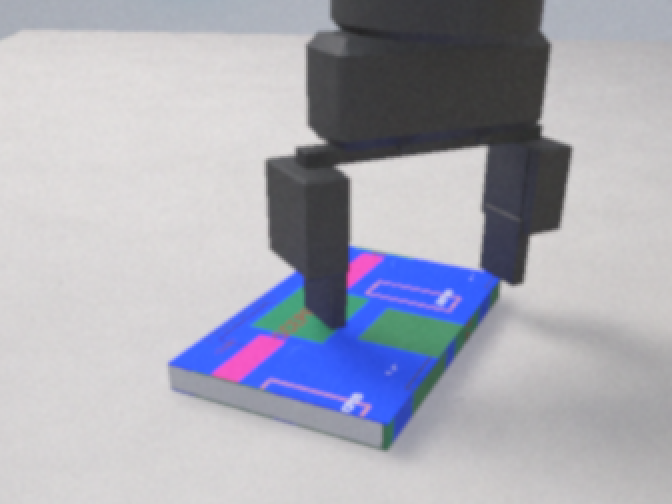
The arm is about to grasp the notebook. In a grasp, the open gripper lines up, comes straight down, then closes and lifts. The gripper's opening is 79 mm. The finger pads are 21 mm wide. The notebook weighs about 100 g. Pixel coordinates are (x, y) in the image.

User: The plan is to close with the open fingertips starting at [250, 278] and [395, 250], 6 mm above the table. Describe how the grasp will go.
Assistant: It slips out as the fingers close.
